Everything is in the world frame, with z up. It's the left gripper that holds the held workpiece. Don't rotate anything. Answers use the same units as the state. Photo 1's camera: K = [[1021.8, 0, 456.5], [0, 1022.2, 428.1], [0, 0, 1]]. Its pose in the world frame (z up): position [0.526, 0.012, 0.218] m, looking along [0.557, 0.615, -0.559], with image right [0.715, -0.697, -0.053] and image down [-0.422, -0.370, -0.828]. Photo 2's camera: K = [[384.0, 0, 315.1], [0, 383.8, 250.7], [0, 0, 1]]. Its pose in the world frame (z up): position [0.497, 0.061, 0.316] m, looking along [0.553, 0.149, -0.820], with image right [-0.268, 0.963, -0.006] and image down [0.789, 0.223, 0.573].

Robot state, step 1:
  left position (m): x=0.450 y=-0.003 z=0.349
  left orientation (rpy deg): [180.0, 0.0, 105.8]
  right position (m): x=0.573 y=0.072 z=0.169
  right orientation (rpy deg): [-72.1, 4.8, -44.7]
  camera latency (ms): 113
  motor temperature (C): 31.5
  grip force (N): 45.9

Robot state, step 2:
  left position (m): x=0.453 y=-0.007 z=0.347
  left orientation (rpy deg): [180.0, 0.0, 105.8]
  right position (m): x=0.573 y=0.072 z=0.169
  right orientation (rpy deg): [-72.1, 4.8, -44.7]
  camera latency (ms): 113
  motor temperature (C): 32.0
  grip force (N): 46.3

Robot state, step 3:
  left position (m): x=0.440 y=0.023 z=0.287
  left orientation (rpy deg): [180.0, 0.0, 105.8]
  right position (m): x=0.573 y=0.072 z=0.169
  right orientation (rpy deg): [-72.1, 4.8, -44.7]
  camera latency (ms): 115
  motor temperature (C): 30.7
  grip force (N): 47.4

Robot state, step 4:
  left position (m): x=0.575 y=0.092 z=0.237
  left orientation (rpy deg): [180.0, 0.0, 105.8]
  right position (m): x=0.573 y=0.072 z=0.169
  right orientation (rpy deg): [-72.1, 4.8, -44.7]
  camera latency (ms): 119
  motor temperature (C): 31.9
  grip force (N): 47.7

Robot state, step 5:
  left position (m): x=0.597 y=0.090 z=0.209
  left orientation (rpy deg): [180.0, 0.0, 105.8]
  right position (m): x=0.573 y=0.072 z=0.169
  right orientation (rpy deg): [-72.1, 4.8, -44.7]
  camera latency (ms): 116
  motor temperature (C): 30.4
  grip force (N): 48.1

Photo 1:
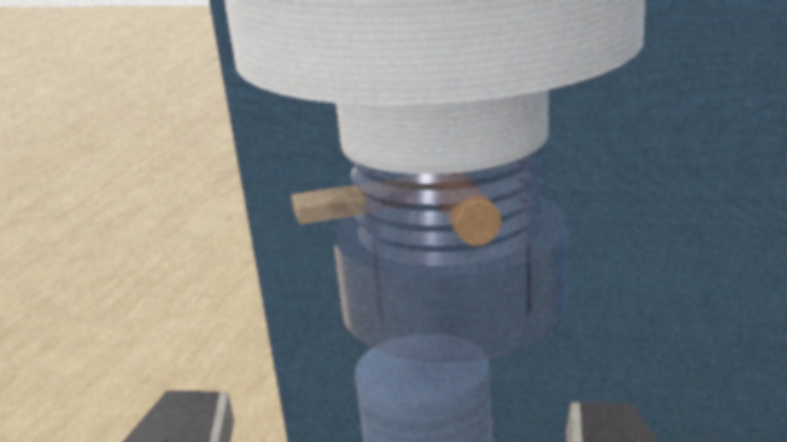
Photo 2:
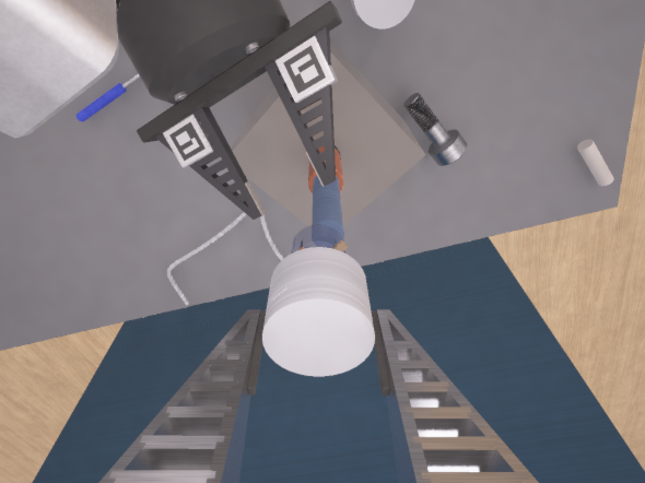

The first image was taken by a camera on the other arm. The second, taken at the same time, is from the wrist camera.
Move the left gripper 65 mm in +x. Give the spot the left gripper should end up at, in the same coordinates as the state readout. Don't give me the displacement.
x=0.662 y=0.090 z=0.209
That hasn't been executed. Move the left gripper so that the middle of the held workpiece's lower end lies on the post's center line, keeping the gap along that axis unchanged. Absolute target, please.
x=0.595 y=0.094 z=0.209
